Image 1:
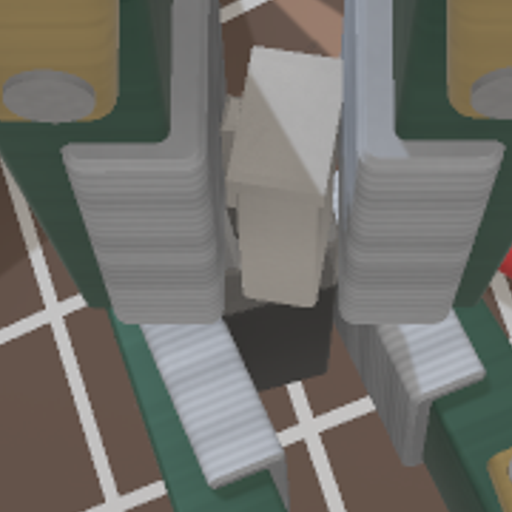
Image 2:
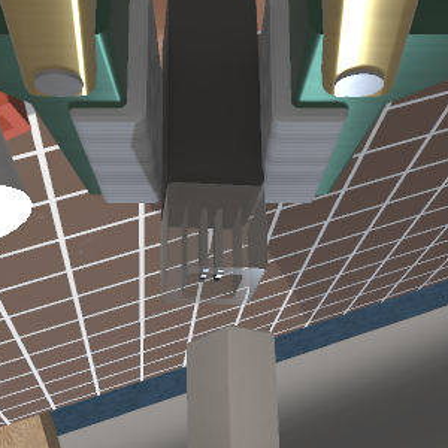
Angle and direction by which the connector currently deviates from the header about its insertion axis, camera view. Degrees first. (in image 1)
26° clockwise
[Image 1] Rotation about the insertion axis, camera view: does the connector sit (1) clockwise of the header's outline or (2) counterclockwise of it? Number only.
1
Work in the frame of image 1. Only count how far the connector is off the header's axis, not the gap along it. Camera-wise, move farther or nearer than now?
Farther
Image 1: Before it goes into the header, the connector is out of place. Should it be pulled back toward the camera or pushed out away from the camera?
Pushed out
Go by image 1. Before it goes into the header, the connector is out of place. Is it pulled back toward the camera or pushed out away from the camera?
Pulled back
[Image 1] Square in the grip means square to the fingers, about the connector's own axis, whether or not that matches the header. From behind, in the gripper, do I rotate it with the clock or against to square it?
against
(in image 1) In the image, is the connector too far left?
No
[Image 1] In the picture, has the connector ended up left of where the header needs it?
No
